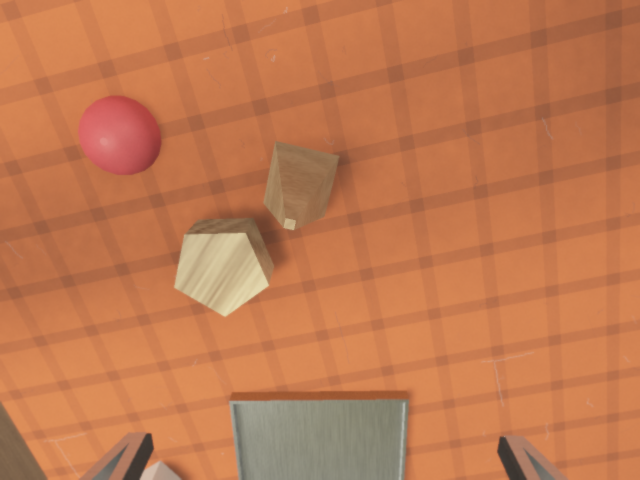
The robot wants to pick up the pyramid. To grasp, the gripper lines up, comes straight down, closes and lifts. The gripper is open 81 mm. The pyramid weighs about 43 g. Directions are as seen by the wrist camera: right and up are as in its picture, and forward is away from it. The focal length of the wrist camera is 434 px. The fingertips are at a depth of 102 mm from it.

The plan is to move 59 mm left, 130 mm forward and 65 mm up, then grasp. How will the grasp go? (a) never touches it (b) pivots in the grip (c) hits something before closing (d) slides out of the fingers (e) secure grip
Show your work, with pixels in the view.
Open fingertips: (136, 206) and (287, 207)
Their height above the table: 73 mm
Way in: a finger hits the pyramid at (285, 219).
Answer: c

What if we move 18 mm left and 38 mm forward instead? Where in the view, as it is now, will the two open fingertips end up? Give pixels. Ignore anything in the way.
(142, 385) and (392, 387)

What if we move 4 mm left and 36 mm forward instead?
(182, 388) and (437, 390)

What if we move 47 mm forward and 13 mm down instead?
(205, 414) and (441, 416)

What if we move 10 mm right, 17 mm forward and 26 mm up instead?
(211, 316) and (506, 318)

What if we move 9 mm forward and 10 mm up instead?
(166, 387) and (483, 389)

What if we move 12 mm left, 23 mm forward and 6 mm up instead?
(143, 381) and (423, 383)

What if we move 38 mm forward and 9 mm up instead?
(200, 358) and (450, 360)
